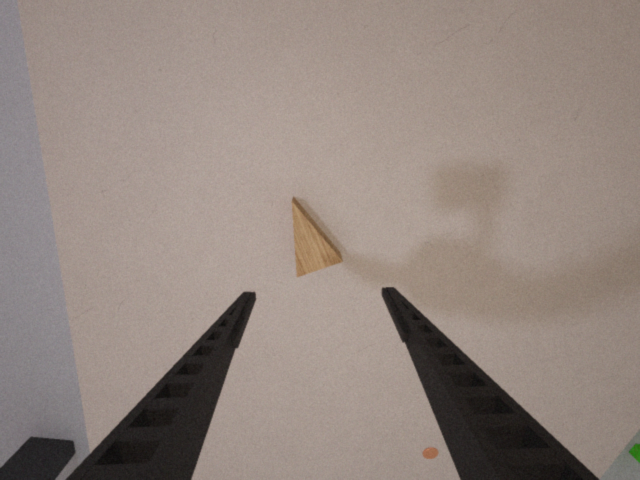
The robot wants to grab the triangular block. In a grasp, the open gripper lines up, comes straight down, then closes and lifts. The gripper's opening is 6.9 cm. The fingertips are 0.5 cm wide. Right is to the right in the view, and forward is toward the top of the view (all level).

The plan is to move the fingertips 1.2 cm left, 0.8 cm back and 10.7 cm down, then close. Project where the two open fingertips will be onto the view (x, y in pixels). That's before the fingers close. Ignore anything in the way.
(266, 241) and (340, 239)

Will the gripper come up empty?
No

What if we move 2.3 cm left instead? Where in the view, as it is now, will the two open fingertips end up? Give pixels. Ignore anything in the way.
(214, 295) and (340, 291)

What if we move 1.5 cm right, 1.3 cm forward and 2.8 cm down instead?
(286, 254) and (395, 250)

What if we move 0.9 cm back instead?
(257, 309) and (380, 305)

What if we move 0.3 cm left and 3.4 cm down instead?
(261, 267) and (364, 264)

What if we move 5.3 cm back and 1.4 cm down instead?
(266, 353) and (370, 350)

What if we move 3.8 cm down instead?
(267, 265) and (368, 262)
